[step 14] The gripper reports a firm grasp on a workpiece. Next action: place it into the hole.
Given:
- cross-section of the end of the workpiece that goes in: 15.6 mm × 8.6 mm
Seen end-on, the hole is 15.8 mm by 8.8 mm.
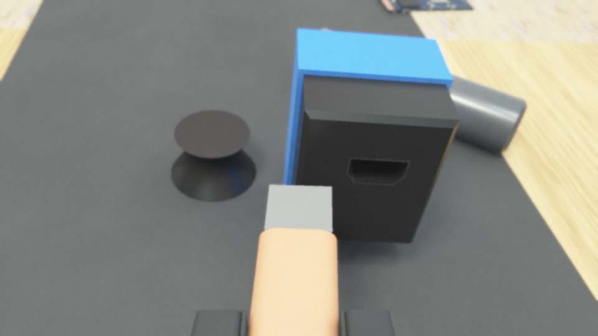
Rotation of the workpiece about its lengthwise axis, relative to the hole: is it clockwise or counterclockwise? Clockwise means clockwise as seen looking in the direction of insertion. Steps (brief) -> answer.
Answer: Across its tip, its midline runs from (270, 195) to (330, 197)
Matched to the hole, that would run from (270, 194) to (330, 199)
So it's rolled about 5° counterclockwise
So: counterclockwise
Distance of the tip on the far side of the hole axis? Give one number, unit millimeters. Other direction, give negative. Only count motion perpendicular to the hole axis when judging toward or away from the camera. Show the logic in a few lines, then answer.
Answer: Tip at (300, 196), hole at (376, 172)
Gap along the axis ≈ 11.5 mm
Pushed straight in, it lands at (299, 166)
Its miss has a component of 13.1 px towards the camera
Scale that way ≈ 2.61 px/mm
Offset = 13.1 / 2.61 = 5.0 mm
So: -5.0
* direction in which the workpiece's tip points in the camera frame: [0.05, -0.68, 0.73]
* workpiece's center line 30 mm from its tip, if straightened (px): (301, 298)
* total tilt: 3 deg
